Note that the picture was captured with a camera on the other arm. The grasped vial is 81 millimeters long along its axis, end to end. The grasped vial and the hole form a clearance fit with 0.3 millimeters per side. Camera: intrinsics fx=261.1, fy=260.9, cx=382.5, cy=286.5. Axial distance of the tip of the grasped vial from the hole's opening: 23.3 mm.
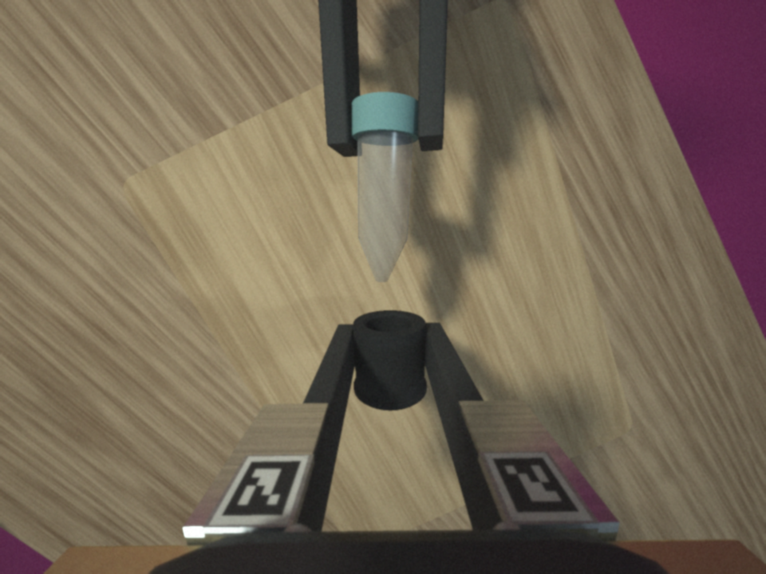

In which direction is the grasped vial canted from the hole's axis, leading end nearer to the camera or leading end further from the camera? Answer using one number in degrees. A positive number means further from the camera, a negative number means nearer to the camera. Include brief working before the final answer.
If it were straight, the grasped vial would be seen about 78° from end-on
It's seen about 74° from end-on
Its tail end leans 78 - 74 = 4° nearer to the camera, so its leading end points further from the camera
Answer: 4

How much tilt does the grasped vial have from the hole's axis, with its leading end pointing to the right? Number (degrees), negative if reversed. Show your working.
Leading end at (381, 280)
50 mm back along its center line: (384, 181)
If it were straight, that would be at (379, 181)
The difference has a component of 4.6 px to the right
At about 2.05 px/mm, that's 4.6 / 2.05 = 2.2 mm
Its tail end leans asin(2.2 / 50) = 3° that way, so its leading end points to the left
Answer: -3
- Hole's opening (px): (389, 321)
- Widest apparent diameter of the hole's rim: 46 px
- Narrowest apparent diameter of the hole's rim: 17 px
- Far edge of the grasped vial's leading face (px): (381, 279)
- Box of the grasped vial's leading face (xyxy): [375, 279, 387, 282]
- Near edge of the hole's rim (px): (389, 330)
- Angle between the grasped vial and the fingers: 5°
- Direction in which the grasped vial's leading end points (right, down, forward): [-0.03, 0.96, 0.30]
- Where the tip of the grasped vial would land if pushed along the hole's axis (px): (382, 321)
